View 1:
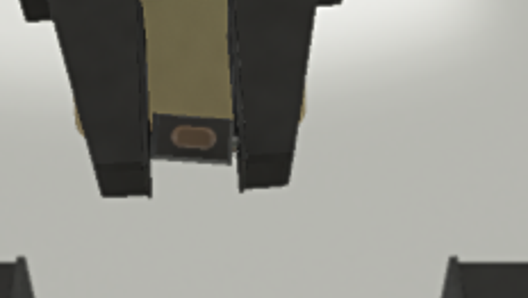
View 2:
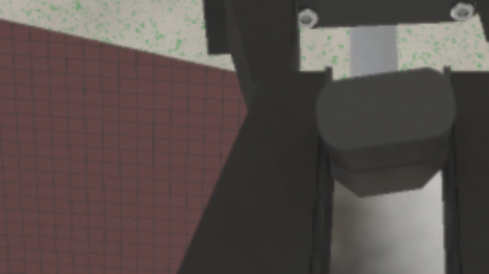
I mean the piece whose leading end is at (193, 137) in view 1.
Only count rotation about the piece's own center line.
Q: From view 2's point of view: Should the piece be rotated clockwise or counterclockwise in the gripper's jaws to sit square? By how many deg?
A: clockwise, 8°

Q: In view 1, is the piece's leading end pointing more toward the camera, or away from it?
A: toward

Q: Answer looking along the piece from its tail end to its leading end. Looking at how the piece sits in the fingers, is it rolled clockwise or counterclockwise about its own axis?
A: counterclockwise

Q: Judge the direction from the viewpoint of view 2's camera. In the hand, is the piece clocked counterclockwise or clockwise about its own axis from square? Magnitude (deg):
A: counterclockwise, 8°
